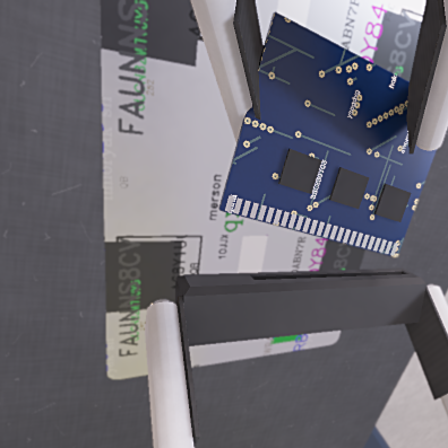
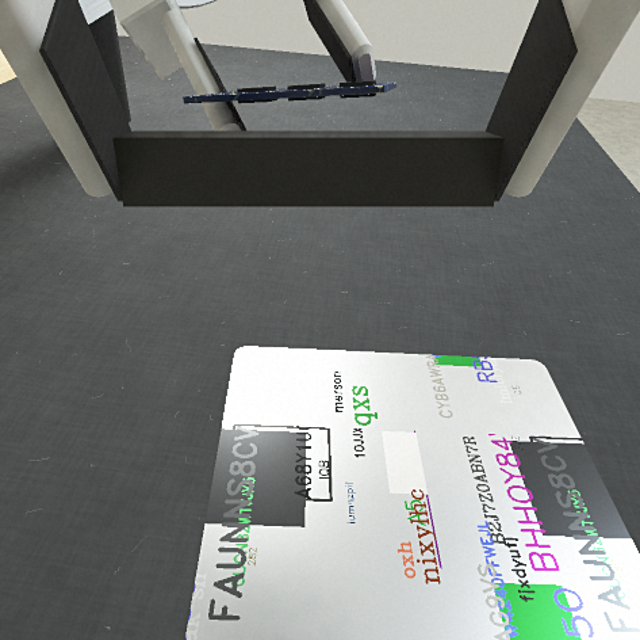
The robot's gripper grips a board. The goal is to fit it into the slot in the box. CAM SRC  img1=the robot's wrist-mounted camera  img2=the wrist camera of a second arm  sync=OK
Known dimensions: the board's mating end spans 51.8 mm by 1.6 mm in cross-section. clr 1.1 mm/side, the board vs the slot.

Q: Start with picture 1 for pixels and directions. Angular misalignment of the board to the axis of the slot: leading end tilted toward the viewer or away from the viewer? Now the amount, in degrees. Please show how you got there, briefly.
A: If it were straight, the board would be seen about 78° from end-on
It's seen about 83° from end-on
Its back end leans 83 - 78 = 5° away from the viewer, so its leading end points toward the viewer
Answer: 5° toward
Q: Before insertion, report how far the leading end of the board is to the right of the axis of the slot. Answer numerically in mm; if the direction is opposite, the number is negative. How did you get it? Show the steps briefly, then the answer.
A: Leading end at [317, 236], slot at [336, 274]
Gap along the axis ≈ 15.7 mm
Pushed straight in, it lands at [310, 292]
Its miss has a component of 23.3 px to the left
Scale that way ≈ 3.42 px/mm
Offset = 23.3 / 3.42 = 6.8 mm
Answer: -6.8
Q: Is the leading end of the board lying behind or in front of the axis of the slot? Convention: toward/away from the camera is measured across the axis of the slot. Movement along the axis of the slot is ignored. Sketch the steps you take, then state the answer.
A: Leading end at [317, 236], slot at [336, 274]
Gap along the axis ≈ 15.7 mm
Pushed straight in, it lands at [310, 292]
Its miss has a component of 21.1 px toward the viewer
Scale that way ≈ 1.08 px/mm
Offset = 21.1 / 1.08 = 19.5 mm
Answer: In front
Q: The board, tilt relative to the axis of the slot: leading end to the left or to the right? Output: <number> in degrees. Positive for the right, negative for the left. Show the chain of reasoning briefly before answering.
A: Leading end at [317, 236]
30 mm back along its center line: [354, 122]
If it were straight, that would be at [331, 115]
The difference has a component of 23.6 px to the right
At about 4.1 px/mm, that's 23.6 / 4.1 = 5.8 mm
Its back end leans asin(5.8 / 30) = 11° that way, so its leading end points to the left
Answer: -11
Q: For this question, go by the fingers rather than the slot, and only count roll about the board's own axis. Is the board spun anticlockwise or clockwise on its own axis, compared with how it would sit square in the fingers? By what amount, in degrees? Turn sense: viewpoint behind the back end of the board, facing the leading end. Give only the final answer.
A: 26° anticlockwise
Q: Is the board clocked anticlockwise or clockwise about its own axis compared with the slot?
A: Clockwise
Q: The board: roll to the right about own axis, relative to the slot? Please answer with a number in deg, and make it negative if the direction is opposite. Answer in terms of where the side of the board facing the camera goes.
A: -3
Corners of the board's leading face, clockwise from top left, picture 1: [220, 210], [392, 255], [395, 257], [222, 211]
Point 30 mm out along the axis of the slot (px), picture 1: [349, 178]
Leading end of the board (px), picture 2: [279, 95]
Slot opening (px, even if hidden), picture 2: [342, 163]
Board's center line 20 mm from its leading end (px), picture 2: [297, 92]
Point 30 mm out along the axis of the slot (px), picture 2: [336, 147]
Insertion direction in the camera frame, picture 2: [0.00, 0.44, -0.90]
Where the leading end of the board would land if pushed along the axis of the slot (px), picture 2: [275, 97]
